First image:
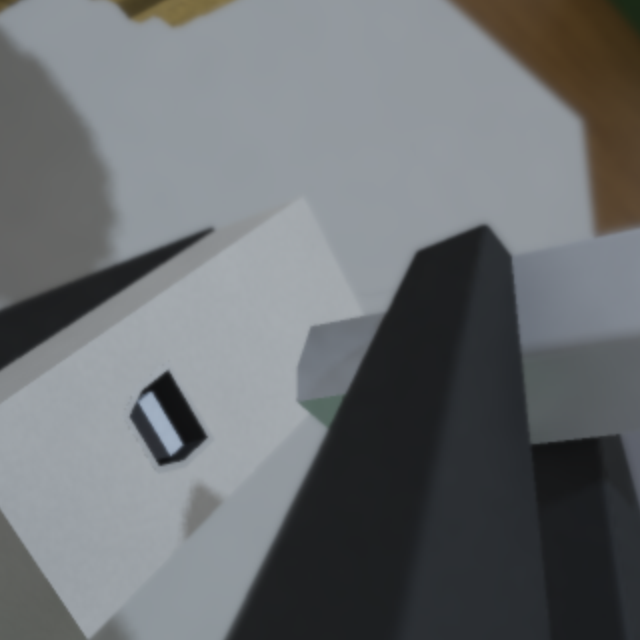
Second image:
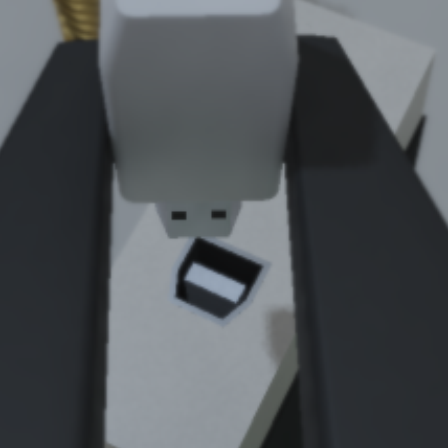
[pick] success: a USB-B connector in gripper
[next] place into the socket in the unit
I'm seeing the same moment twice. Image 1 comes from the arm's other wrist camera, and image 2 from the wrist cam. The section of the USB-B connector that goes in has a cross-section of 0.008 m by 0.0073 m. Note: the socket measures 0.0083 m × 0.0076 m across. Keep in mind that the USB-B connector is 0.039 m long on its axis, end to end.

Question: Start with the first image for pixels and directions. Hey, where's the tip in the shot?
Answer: (324, 384)

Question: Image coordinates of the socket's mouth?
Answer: (166, 422)

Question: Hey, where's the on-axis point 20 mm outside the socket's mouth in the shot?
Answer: (320, 378)

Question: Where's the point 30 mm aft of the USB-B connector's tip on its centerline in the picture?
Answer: (627, 334)

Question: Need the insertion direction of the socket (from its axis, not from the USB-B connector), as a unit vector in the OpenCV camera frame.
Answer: [-0.85, 0.22, 0.47]

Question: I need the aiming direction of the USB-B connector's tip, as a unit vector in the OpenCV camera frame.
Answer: [-0.87, 0.13, 0.48]

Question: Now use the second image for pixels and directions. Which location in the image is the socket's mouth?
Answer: (214, 279)

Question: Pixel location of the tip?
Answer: (198, 202)

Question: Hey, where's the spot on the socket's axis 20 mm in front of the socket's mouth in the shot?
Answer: (205, 194)

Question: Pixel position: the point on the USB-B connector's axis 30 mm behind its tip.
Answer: (197, 35)

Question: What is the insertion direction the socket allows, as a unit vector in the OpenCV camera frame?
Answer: [0.06, 0.51, 0.86]

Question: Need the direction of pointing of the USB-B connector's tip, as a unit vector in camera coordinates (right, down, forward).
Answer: [0.01, 0.45, 0.89]

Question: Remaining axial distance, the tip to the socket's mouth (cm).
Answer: 2.1 cm

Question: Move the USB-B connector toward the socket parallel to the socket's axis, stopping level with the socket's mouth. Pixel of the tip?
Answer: (208, 292)

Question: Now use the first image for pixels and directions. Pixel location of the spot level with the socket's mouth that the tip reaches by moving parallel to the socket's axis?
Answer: (157, 431)

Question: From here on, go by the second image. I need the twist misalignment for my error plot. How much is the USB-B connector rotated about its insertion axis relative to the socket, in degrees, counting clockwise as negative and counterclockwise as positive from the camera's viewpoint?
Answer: 28°

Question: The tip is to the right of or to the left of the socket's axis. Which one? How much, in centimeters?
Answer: left, 0.1 cm

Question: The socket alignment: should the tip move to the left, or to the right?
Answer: right

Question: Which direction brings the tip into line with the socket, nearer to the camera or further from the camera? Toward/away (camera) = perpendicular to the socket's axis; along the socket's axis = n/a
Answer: further

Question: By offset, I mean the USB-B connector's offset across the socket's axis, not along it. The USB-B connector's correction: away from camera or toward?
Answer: Away from the camera.

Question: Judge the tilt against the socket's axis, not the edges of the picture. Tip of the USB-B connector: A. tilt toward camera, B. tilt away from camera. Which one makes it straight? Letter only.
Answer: A
